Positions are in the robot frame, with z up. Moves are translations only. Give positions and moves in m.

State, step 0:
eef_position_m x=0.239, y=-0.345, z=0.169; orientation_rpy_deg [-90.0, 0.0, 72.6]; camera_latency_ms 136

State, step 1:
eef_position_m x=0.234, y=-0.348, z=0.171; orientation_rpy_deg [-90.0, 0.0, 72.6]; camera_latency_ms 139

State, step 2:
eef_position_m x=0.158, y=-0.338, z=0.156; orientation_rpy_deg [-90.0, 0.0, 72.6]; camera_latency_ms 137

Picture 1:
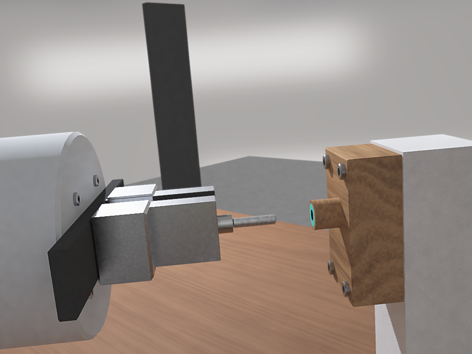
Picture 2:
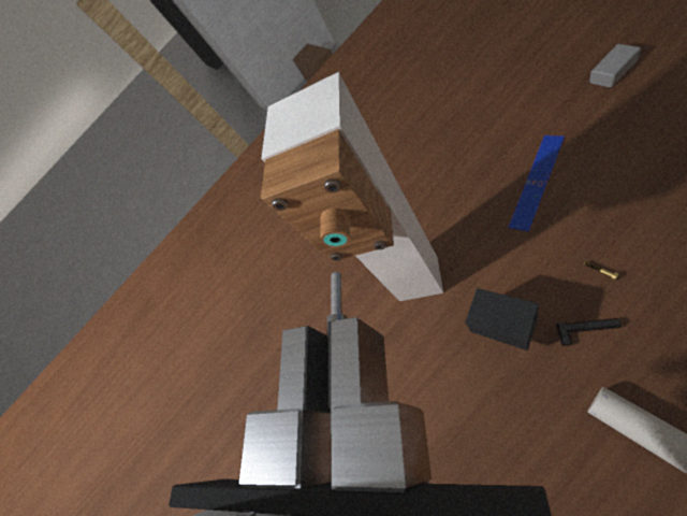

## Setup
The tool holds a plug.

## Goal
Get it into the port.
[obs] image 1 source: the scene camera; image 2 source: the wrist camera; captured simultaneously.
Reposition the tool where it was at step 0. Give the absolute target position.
x=0.239, y=-0.345, z=0.169
